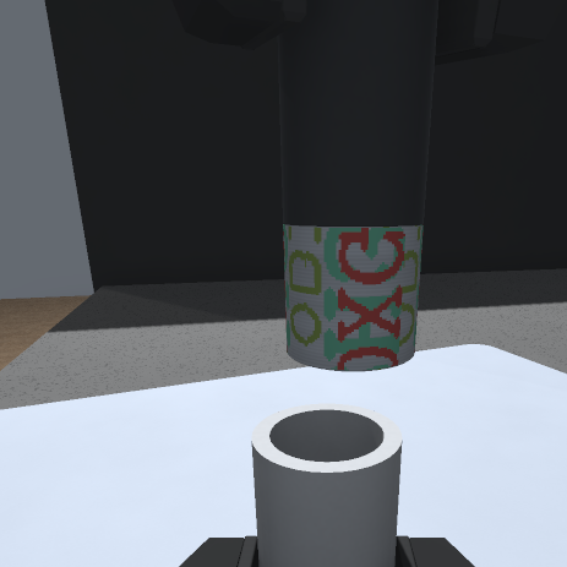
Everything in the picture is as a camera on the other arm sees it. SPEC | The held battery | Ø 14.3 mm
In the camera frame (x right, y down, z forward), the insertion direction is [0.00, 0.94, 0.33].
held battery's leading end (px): [350, 352]
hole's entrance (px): [326, 432]
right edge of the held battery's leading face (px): [413, 353]
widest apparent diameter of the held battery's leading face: 127 px
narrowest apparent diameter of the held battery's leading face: 38 px
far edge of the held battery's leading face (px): [348, 336]
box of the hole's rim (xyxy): [269, 409, 384, 461]
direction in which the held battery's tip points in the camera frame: [0.00, 0.94, 0.34]
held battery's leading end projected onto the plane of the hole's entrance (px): [348, 459]
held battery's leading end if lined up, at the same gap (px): [326, 336]
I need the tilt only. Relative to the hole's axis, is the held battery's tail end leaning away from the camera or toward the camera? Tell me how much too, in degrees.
0.4° toward
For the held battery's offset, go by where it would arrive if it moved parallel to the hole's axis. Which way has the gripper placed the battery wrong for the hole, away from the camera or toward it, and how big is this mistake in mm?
Toward the camera, 7 mm.
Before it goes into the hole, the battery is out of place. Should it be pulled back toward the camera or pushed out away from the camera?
Pushed out
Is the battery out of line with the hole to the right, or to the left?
right
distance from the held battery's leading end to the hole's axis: 8 mm
